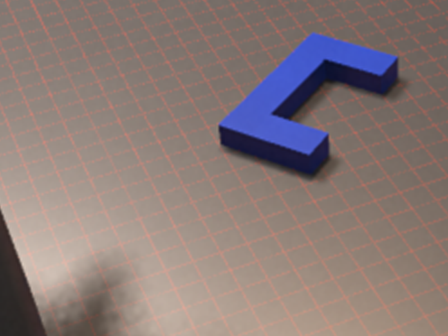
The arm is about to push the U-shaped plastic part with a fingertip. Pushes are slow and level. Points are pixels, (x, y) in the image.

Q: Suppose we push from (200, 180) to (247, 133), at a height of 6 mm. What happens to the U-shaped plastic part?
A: It slides along with almost no turn.
